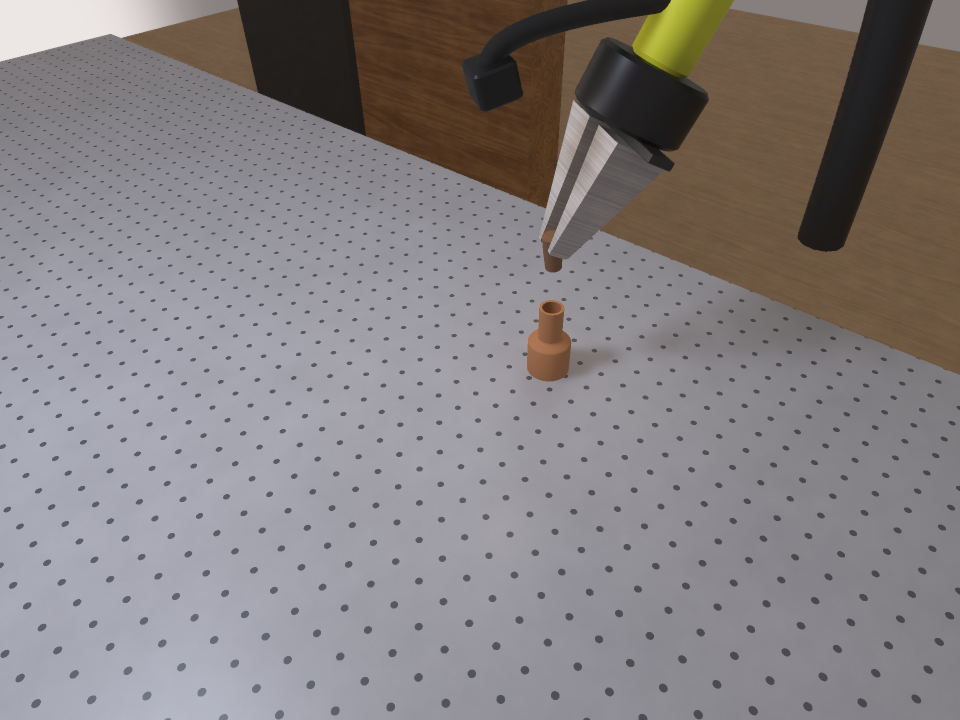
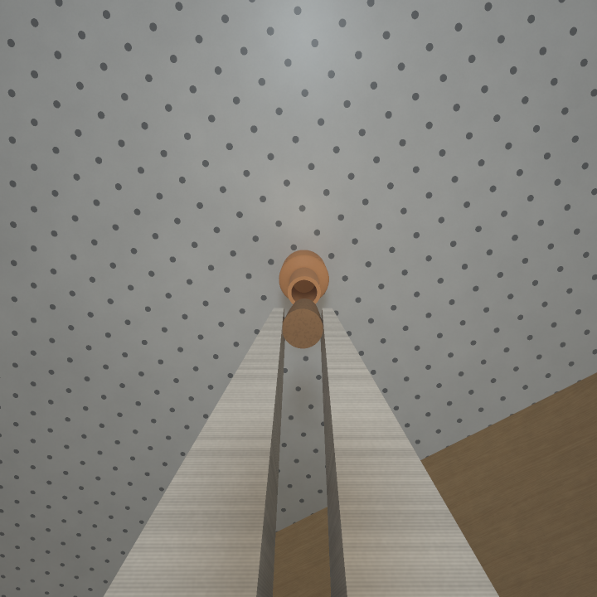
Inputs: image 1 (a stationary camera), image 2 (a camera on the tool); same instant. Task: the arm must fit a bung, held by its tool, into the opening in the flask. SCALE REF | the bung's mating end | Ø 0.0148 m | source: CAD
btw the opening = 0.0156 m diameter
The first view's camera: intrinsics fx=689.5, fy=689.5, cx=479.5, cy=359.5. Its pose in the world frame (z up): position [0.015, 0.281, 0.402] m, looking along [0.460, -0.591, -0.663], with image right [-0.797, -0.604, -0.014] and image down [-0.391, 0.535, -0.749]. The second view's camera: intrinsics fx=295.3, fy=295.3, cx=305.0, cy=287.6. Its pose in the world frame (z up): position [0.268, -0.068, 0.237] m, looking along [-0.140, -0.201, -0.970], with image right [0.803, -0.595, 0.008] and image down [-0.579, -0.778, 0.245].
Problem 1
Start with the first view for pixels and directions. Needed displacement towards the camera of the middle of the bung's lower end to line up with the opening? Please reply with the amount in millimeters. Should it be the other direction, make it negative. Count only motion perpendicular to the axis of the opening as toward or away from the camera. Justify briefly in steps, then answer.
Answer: The first view: tip at (553, 267), opening at (551, 307)
The second view: tip at (304, 311), opening at (304, 292)
Let g be the gap along the axis, d the offset away from the first view's camera, and s the offset to the right in the first view
s ≈ -0.9 mm
In the first view it looks 30.9 mm out along the axis: 0.8 g + 0.6 d = 30.9
In the second view it looks 0.0 mm across the axis (right is positive): 0.92 d - 0.4 s = 0.0
Solving: g = 38.9 mm, d = -0.4 mm
Answer: -0.4
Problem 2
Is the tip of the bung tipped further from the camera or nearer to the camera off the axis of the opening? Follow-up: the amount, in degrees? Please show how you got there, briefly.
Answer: If it were straight, the bung would be seen about 56° from end-on
It's seen about 53° from end-on
Its tail end leans 56 - 53 = 3° nearer to the camera, so its tip points further from the camera
Answer: further, 3°
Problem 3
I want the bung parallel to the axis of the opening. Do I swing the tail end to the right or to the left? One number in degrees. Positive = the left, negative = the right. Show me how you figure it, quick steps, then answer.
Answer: Tip at (553, 267)
20 mm back along its center line: (552, 245)
If it were straight, that would be at (554, 245)
The difference has a component of 2.1 px to the left
At about 1.34 px/mm, that's 2.1 / 1.34 = 1.6 mm
Its tail end leans asin(1.6 / 20) = 5° that way, so its tip points to the right
Answer: -5
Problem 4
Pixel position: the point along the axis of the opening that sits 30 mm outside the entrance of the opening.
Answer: (553, 276)
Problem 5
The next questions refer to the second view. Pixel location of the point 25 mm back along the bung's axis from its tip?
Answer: (302, 326)
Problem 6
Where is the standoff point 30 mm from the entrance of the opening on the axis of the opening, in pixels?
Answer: (304, 307)
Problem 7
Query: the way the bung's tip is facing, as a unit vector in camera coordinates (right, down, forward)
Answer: [0.02, -0.15, 0.99]
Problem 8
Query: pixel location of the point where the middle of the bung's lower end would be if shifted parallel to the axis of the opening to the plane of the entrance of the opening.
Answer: (304, 291)
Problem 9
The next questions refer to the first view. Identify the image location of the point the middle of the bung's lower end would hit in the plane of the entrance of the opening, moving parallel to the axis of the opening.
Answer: (550, 307)
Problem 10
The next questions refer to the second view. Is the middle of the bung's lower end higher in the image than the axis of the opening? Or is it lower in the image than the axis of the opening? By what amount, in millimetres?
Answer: higher, 1.0 mm
